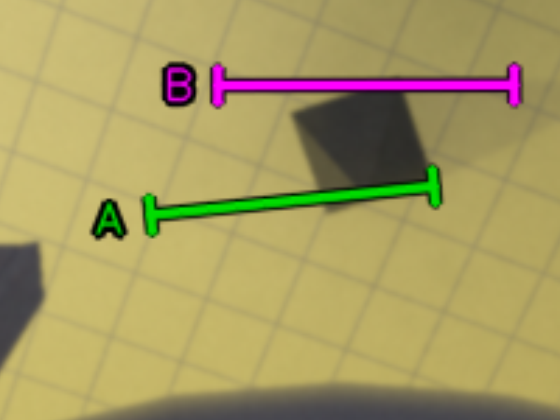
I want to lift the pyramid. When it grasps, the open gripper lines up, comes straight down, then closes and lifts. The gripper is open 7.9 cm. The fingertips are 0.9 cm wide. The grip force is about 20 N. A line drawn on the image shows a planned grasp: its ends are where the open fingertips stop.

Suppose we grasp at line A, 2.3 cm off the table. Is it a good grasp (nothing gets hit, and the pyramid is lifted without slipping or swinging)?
Yes
